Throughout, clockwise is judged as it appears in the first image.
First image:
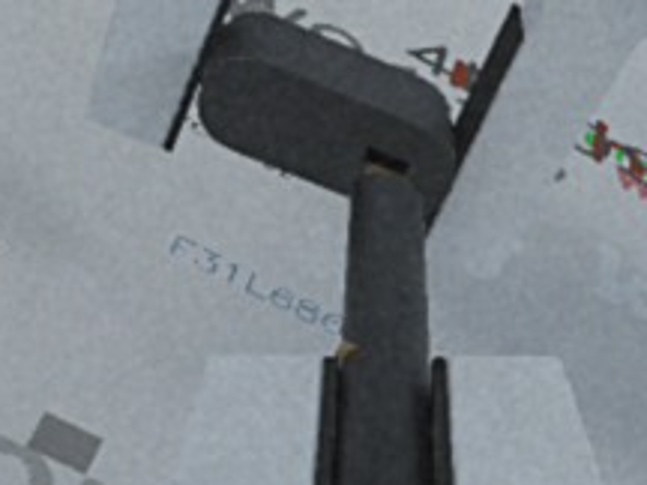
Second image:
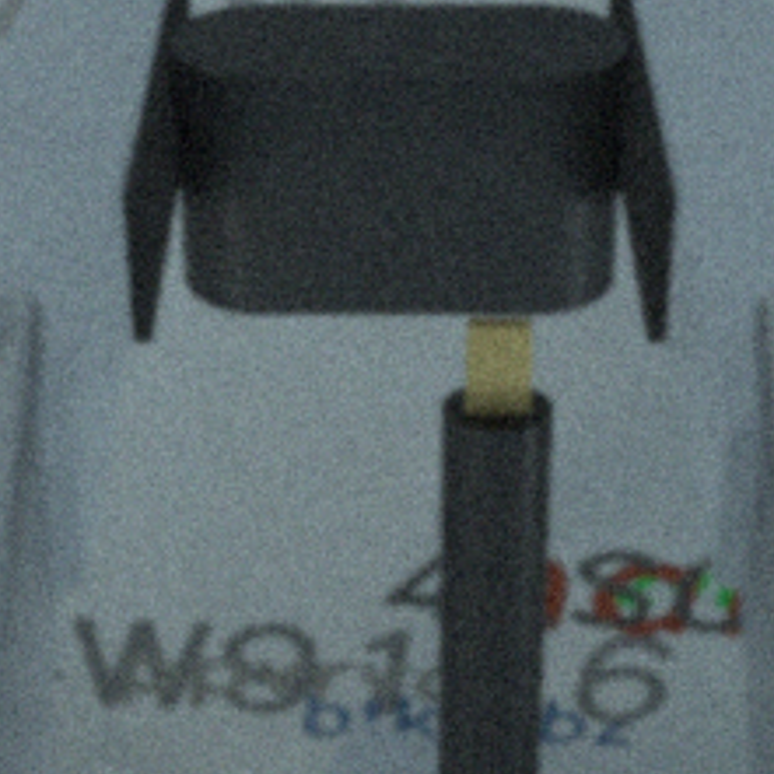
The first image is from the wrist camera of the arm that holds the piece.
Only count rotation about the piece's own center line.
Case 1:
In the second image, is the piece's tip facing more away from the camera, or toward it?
Toward
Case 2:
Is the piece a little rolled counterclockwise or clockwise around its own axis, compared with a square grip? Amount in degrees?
Clockwise, 23°
